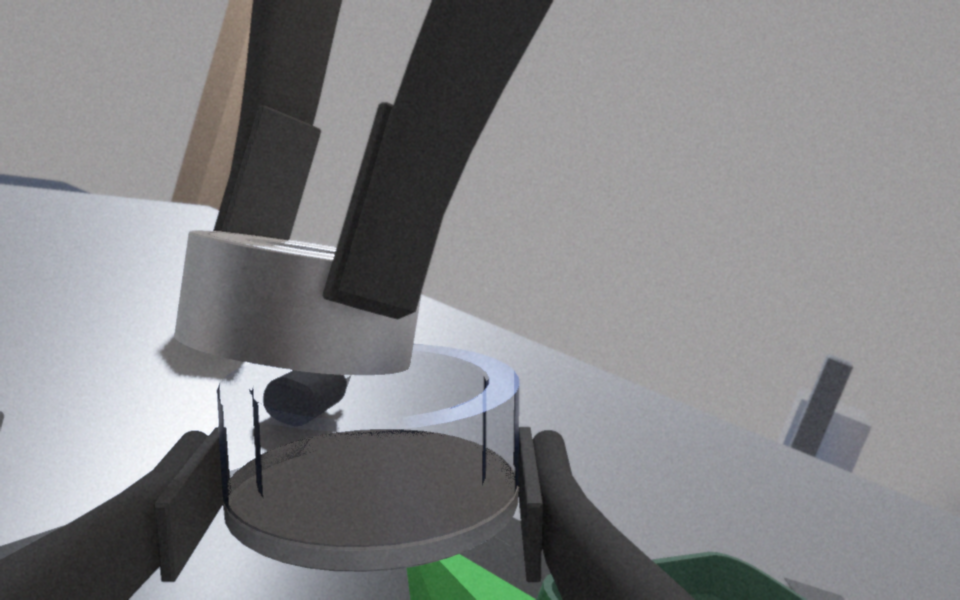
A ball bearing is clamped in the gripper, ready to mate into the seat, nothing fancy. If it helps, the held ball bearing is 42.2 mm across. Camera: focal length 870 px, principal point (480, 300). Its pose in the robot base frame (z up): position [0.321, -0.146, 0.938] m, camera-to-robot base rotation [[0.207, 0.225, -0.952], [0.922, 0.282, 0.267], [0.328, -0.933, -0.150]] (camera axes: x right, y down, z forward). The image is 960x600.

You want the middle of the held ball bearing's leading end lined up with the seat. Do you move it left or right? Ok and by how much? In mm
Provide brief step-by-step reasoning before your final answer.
Leading end at (295, 348), seat at (371, 379)
Gap along the axis ≈ 6.3 mm
Pushed straight in, it lands at (296, 382)
Its miss has a component of 74.4 px left
Scale that way ≈ 5.5 px/mm
Offset = 74.4 / 5.5 = 13.5 mm
Final answer: 13.5 mm right
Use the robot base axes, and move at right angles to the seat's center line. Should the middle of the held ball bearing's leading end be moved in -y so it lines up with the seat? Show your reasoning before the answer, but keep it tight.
Move right ≈ 13.5 mm, along [0.04, 0.94, 0.33]
Move away from the camera ≈ -0.7 mm, along [-1.00, 0.04, -0.02]
y: 13.5 × 0.94 + -0.7 × 0.04 = 12.7 mm
Final answer: no
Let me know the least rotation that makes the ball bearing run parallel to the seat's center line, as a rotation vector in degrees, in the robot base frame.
[11, 5, 2]
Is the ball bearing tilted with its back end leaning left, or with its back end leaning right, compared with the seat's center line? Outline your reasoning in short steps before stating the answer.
Leading end at (295, 348)
10 mm back along its center line: (303, 294)
If it were straight, that would be at (293, 294)
The difference has a component of 10.2 px right
At about 5.66 px/mm, that's 10.2 / 5.66 = 1.8 mm
Its back end leans asin(1.8 / 10) = 10° that way, so its leading end points left
Final answer: right
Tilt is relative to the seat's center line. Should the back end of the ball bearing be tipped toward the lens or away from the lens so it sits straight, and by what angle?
Toward the lens, 5°
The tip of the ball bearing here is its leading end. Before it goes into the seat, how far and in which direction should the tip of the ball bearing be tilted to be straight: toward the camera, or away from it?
5° away from the camera
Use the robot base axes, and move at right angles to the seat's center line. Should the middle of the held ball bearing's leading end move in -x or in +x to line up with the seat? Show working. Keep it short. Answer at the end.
Move right ≈ 13.5 mm, along [0.04, 0.94, 0.33]
Move away from the camera ≈ -0.7 mm, along [-1.00, 0.04, -0.02]
x: 13.5 × 0.04 + -0.7 × -1.0 = 1.2 mm
Final answer: +x
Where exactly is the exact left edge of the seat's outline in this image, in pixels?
(251, 385)
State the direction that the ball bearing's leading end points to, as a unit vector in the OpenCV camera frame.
[-0.17, 0.98, 0.08]
